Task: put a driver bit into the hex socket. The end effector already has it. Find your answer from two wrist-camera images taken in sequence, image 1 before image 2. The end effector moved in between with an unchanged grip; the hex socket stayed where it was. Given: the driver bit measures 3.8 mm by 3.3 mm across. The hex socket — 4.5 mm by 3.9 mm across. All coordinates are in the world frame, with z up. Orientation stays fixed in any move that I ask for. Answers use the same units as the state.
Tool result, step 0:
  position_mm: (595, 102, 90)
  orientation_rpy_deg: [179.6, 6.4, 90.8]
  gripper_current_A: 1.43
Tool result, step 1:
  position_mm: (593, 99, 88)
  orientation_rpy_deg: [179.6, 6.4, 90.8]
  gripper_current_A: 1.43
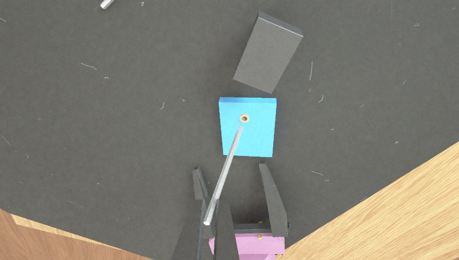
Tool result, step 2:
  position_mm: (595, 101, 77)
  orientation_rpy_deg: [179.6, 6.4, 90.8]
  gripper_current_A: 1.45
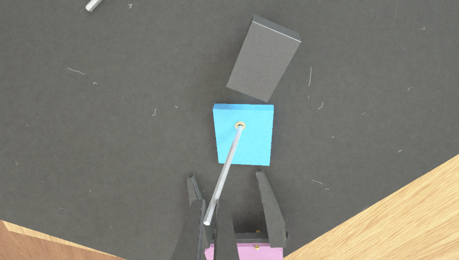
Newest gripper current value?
1.45 A
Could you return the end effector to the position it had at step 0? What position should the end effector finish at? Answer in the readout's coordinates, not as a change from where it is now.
(595, 102, 90)
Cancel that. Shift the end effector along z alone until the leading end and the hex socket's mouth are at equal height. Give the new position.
(595, 101, 72)
